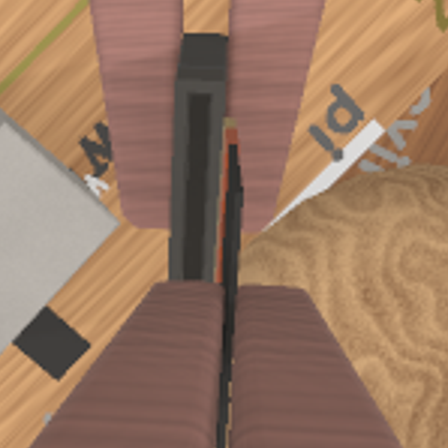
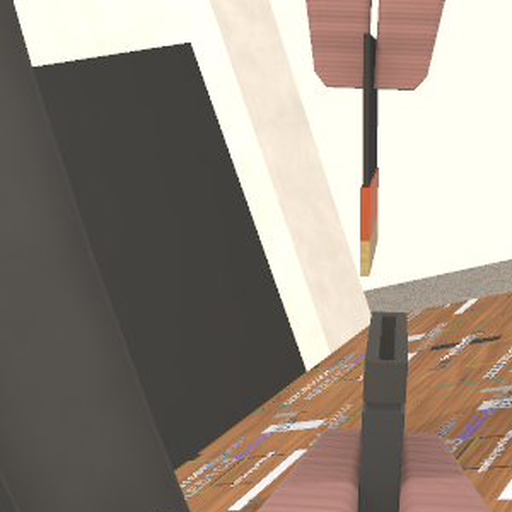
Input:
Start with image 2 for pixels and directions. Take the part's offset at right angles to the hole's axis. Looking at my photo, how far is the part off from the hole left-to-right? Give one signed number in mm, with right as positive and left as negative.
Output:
-2.9 mm
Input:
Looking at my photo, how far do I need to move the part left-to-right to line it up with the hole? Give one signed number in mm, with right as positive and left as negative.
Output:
+2.9 mm
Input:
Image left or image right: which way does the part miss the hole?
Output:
Image left
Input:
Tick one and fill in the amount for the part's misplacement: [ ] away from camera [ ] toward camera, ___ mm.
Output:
Toward camera, 0.9 mm
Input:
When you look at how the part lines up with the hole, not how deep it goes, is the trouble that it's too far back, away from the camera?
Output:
No
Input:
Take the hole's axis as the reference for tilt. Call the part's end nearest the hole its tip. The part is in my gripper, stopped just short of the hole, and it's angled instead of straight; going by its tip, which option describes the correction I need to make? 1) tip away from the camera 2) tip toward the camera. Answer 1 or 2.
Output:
2
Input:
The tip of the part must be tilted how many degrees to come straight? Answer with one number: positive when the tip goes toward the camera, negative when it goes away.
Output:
+2°
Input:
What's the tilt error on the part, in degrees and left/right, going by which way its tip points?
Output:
2° right
